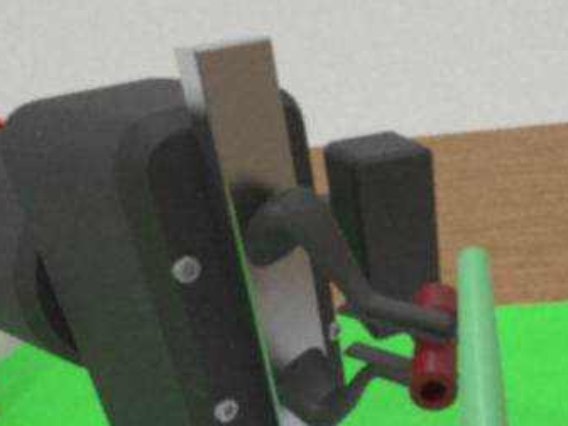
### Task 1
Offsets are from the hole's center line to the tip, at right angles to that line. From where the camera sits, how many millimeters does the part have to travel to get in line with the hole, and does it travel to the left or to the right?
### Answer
6.1 mm, to the left
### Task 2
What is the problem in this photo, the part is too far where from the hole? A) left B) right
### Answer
B
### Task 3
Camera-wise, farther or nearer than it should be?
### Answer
Nearer
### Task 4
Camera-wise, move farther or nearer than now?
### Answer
Farther
